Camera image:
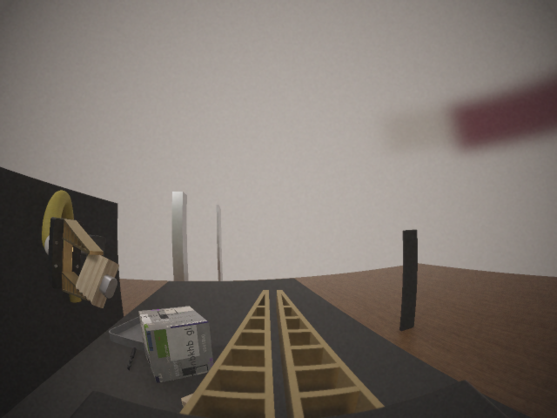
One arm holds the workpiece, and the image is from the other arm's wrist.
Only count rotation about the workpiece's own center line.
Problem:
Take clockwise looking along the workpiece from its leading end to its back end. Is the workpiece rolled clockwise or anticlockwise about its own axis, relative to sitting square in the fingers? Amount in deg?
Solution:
24 deg clockwise

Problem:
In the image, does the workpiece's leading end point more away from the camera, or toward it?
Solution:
Toward

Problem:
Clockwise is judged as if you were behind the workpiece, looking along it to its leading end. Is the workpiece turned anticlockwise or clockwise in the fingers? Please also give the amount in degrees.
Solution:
24 deg anticlockwise
